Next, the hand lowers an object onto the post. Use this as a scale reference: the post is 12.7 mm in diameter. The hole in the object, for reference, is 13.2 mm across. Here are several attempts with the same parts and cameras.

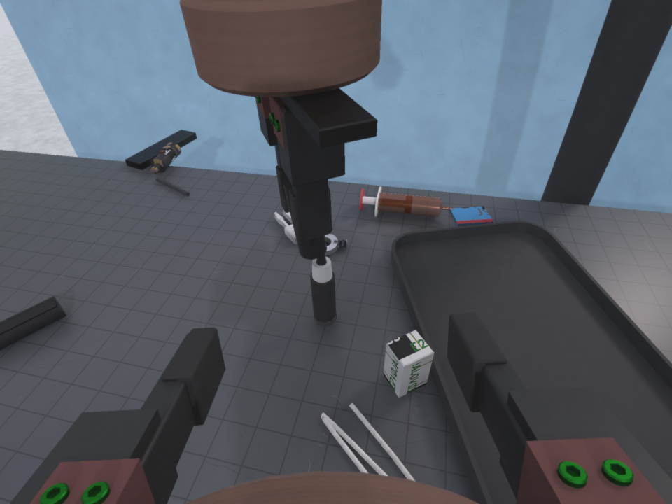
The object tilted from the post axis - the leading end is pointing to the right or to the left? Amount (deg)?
Right, 5°

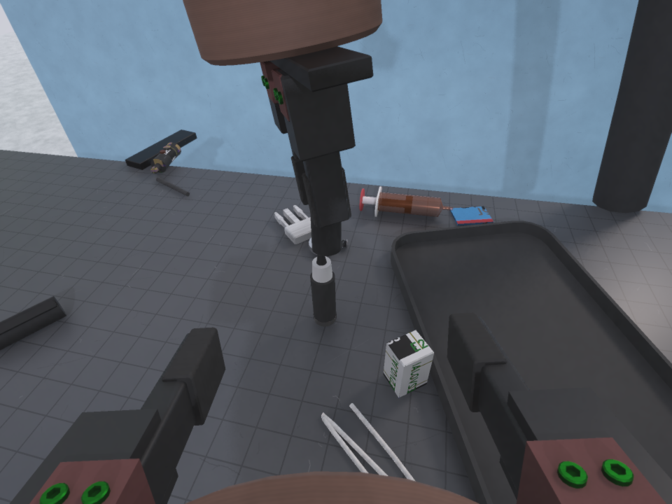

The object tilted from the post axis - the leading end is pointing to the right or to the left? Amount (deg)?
Left, 1°

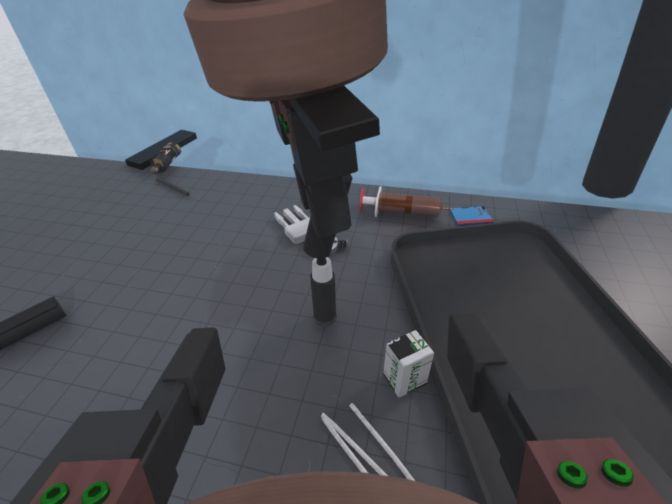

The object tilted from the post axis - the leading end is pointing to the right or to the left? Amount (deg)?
Left, 16°

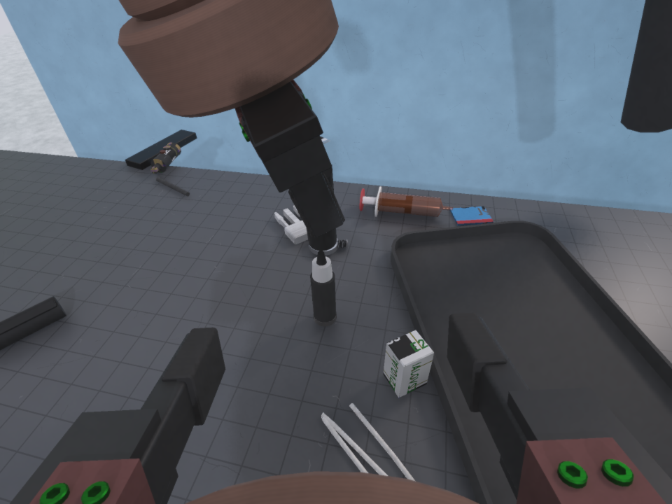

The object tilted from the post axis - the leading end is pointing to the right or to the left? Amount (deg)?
Right, 2°
